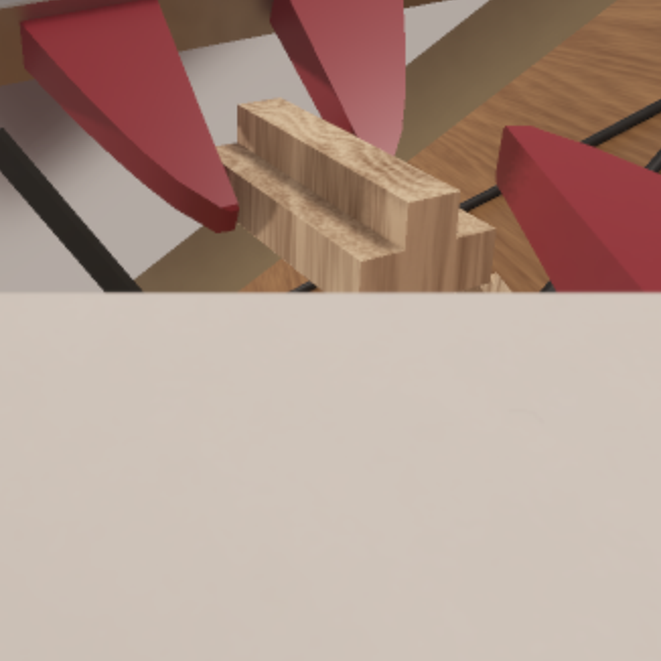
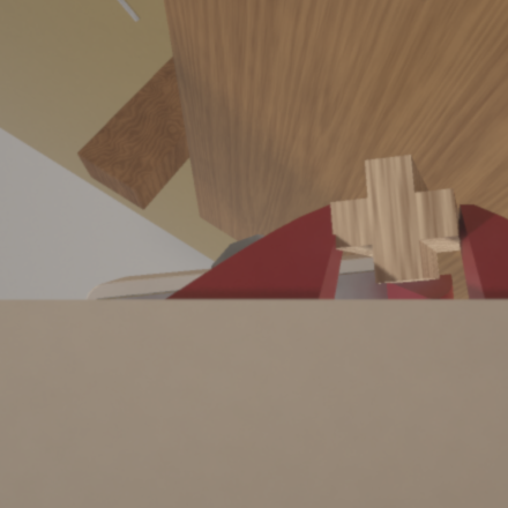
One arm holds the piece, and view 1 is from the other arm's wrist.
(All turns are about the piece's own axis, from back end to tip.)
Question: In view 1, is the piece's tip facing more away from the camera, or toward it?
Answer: toward

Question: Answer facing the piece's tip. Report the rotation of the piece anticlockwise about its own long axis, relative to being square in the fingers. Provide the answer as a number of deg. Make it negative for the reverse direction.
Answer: -5

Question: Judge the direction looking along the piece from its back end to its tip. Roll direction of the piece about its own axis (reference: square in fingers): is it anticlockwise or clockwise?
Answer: anticlockwise
